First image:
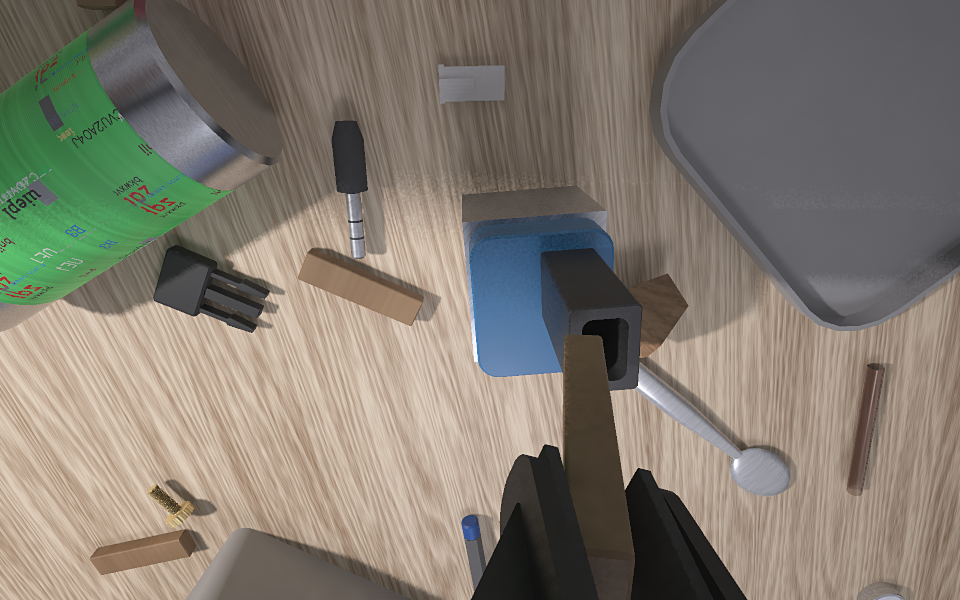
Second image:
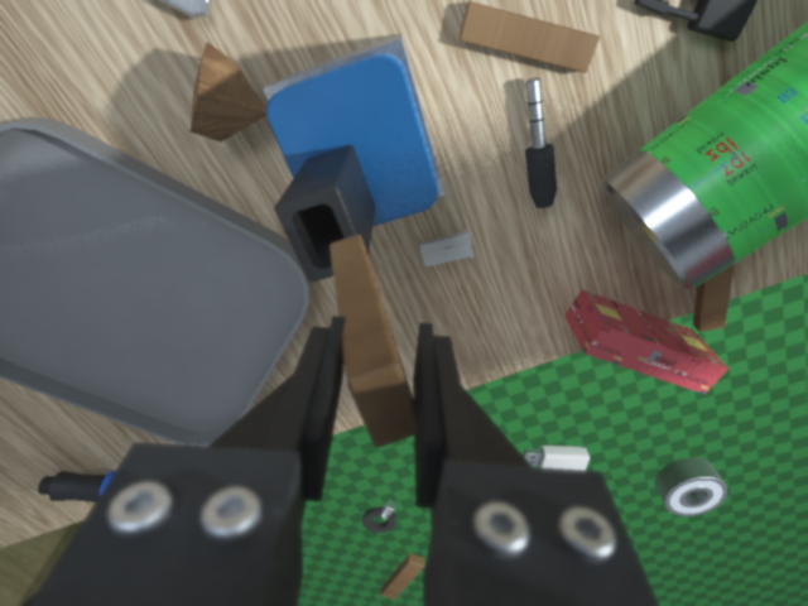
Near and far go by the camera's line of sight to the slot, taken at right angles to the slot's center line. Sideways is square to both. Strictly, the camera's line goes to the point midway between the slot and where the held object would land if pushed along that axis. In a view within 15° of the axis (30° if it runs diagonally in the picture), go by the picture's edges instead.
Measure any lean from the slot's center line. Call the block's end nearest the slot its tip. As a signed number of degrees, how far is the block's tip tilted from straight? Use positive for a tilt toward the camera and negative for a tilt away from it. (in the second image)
-6°

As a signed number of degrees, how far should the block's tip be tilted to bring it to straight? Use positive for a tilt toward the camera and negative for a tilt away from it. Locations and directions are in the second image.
+6°

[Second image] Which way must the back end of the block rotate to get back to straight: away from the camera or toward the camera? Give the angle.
Away from the camera, 6°

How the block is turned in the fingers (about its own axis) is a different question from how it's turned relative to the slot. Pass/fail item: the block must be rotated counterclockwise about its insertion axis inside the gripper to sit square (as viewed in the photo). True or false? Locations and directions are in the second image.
False

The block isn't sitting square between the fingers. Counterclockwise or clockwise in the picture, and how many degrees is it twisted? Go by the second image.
Counterclockwise, 21°

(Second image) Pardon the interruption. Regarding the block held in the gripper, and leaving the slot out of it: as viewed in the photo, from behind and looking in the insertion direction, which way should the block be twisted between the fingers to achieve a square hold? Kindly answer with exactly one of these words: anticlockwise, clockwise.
clockwise

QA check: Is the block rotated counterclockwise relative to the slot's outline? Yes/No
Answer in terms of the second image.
No

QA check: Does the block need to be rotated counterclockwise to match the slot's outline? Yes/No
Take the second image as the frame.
Yes

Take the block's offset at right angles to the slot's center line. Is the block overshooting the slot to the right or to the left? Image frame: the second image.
right

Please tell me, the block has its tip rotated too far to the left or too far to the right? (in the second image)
Too far to the left.
